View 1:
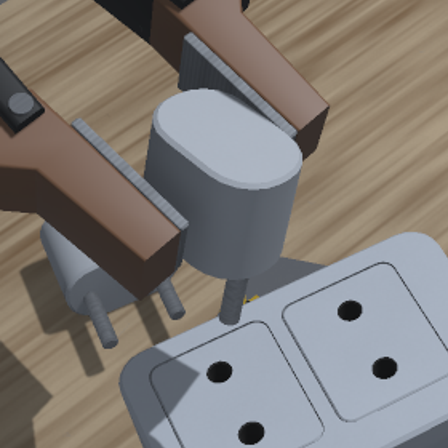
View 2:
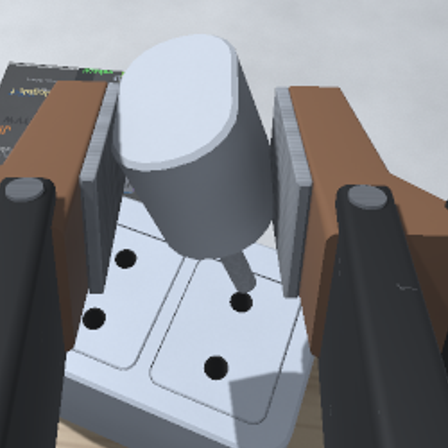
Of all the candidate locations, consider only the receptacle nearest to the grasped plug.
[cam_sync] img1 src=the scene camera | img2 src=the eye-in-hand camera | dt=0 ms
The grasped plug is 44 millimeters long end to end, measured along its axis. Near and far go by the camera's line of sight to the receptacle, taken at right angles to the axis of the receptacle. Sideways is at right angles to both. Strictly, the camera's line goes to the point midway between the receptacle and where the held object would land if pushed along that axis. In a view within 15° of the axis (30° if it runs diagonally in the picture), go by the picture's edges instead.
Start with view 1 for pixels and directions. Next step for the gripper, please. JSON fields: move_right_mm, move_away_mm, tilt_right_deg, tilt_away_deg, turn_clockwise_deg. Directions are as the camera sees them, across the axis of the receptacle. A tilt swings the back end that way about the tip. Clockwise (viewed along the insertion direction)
{"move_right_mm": 0.9, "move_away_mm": 0.7, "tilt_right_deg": -19, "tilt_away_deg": -5, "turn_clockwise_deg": 21}
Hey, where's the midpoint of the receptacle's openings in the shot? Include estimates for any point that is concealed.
(235, 402)
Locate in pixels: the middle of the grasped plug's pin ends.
(197, 293)
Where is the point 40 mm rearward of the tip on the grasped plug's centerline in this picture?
(225, 148)
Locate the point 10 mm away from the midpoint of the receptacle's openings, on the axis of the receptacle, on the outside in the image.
(228, 379)
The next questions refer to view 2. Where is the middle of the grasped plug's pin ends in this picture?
(245, 244)
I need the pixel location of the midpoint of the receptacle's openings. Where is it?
(229, 333)
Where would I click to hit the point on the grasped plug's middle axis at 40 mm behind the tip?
(180, 108)
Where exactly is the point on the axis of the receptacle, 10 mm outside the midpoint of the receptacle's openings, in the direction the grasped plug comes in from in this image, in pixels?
(231, 317)
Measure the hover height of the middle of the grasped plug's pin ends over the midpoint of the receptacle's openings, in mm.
45 mm
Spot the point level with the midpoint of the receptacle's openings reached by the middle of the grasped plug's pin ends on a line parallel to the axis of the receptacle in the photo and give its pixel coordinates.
(233, 333)
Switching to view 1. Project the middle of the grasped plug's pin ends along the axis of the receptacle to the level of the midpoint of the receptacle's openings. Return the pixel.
(232, 405)
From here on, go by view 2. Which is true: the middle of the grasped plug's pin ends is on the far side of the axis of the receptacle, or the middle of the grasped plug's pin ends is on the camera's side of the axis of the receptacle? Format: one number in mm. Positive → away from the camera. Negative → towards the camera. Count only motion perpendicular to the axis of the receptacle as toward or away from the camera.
0
